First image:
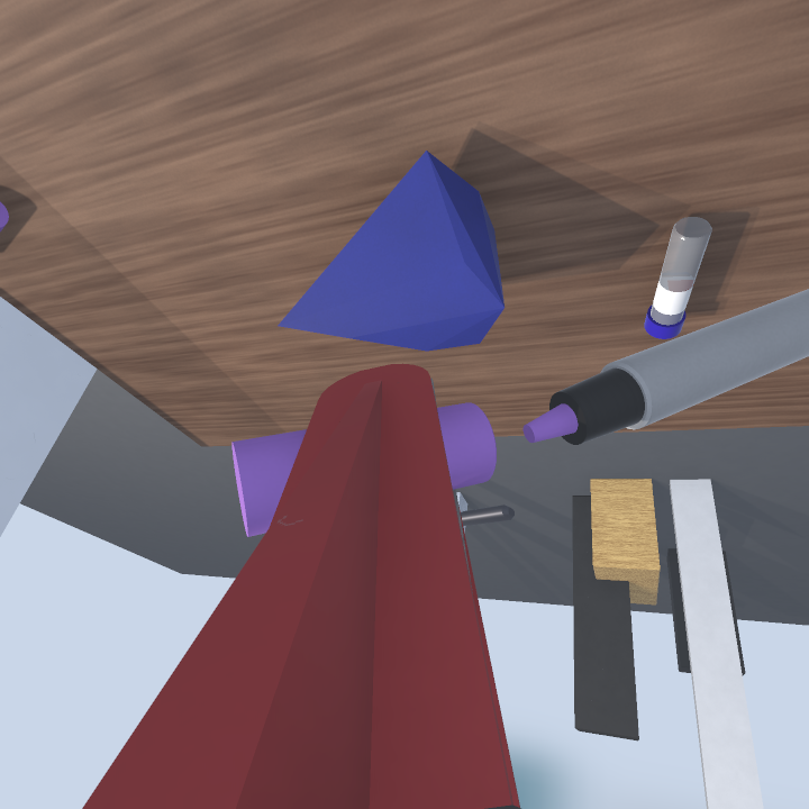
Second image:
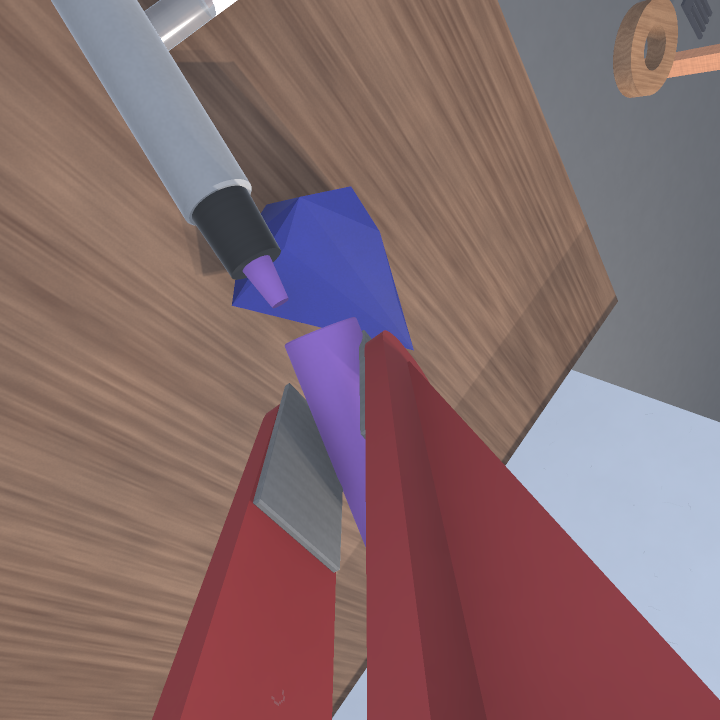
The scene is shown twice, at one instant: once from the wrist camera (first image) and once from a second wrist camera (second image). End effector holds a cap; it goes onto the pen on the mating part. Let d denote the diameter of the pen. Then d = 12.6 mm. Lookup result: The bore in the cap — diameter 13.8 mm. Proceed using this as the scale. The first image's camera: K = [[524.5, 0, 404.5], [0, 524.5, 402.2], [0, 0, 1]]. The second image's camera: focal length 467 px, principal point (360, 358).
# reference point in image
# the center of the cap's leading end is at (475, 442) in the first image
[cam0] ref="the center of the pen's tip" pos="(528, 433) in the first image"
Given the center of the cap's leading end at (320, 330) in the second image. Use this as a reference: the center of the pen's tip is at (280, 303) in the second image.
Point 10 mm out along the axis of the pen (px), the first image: (485, 451)
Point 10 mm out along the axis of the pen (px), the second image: (306, 345)
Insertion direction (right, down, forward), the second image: [-0.53, -0.85, 0.02]
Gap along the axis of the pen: 8.2 mm
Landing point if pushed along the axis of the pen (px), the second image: (300, 298)
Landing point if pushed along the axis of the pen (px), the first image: (509, 429)

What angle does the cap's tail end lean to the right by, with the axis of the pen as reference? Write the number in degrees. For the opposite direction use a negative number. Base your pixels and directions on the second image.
-10

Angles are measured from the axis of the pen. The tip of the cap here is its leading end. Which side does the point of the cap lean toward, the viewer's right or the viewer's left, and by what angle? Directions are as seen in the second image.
The viewer's right, 10°

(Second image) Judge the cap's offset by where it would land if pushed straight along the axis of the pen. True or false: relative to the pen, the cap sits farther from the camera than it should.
True

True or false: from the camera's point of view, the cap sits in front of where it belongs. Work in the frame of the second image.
False

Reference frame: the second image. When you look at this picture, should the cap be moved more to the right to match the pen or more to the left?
left

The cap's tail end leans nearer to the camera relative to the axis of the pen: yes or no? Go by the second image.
No

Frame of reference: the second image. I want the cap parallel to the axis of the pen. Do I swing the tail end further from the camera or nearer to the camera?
Nearer

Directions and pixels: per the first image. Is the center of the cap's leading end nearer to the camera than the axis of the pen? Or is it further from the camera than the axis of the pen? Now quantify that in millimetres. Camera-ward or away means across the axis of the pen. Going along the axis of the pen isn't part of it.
6.8 mm further

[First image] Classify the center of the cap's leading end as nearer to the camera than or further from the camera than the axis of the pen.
Further
